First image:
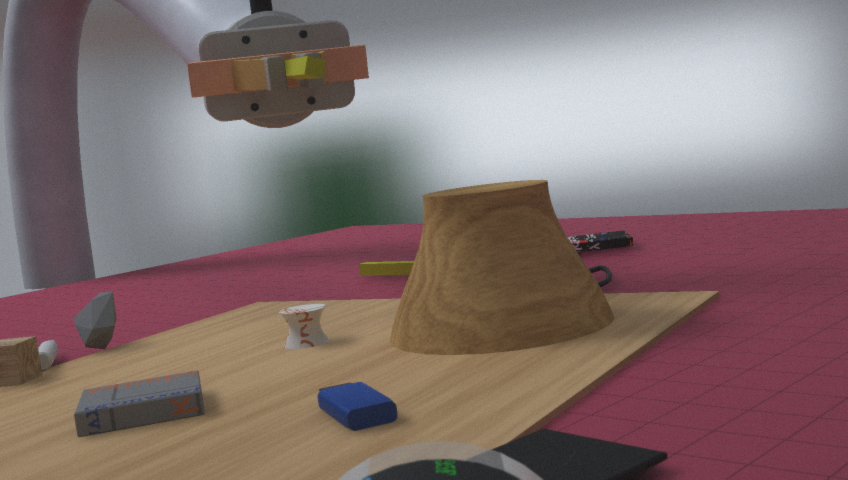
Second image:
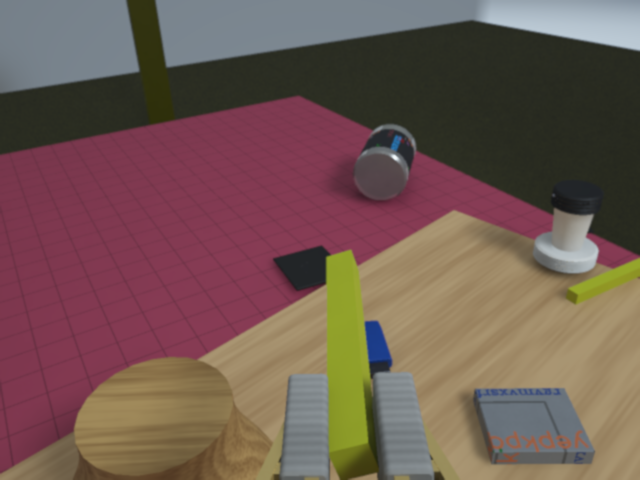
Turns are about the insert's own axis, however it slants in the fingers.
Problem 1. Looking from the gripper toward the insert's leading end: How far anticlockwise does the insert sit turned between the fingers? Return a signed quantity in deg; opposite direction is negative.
17
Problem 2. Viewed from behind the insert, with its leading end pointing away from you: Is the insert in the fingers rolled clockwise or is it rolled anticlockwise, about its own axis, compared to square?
anticlockwise
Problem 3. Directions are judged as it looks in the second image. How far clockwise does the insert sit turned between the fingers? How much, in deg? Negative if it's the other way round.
-17
